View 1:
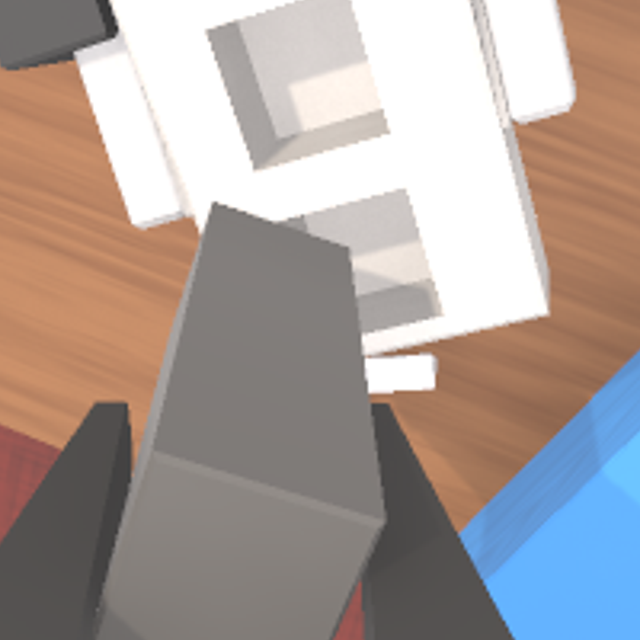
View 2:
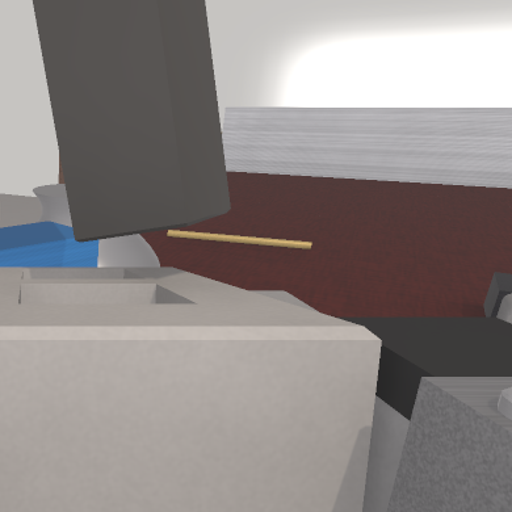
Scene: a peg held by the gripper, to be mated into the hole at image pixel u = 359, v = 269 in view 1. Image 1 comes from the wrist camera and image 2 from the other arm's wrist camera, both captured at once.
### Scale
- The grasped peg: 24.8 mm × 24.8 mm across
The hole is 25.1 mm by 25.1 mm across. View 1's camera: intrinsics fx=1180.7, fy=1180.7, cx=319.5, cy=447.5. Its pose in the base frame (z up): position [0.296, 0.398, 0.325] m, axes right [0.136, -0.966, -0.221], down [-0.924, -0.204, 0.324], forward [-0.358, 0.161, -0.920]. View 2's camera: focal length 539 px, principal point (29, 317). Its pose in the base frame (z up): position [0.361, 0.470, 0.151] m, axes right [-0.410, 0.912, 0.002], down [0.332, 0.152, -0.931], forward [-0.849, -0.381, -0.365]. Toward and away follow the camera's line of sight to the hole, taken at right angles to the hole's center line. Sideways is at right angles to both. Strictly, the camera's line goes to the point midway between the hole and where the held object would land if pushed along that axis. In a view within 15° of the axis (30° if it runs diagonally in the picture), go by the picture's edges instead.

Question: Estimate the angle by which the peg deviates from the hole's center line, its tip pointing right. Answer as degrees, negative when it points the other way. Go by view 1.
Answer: -7.9
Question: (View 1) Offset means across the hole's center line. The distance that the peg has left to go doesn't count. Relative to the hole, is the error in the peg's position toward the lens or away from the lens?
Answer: Away from the lens
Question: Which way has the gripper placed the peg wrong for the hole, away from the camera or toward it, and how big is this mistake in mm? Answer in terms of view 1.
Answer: Away from the camera, 6.7 mm.
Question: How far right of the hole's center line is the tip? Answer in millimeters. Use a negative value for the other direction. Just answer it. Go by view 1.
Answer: -15.1
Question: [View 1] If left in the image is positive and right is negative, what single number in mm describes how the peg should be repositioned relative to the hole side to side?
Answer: -15.1 mm
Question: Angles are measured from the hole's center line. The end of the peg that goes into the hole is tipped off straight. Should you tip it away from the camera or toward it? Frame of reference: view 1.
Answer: toward
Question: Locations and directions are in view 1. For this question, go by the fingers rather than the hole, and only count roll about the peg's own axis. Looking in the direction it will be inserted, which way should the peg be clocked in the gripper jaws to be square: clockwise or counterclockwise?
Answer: Counterclockwise
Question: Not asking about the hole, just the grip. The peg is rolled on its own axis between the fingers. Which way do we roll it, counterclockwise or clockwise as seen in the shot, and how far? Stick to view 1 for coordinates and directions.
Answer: Counterclockwise, 18.9°
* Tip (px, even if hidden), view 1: (259, 288)
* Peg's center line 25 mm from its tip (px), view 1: (254, 340)
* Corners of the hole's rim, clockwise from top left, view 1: (272, 222), (406, 186), (444, 315), (316, 345)
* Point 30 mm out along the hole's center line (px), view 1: (334, 339)
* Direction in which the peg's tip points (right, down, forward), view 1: [-0.02, -0.45, 0.89]
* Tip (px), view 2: (154, 227)
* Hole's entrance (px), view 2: (77, 273)
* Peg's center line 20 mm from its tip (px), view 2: (140, 131)
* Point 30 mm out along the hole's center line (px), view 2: (80, 134)
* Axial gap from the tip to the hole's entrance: 10.2 mm
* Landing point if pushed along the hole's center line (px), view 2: (152, 275)
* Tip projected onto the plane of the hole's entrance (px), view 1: (270, 266)
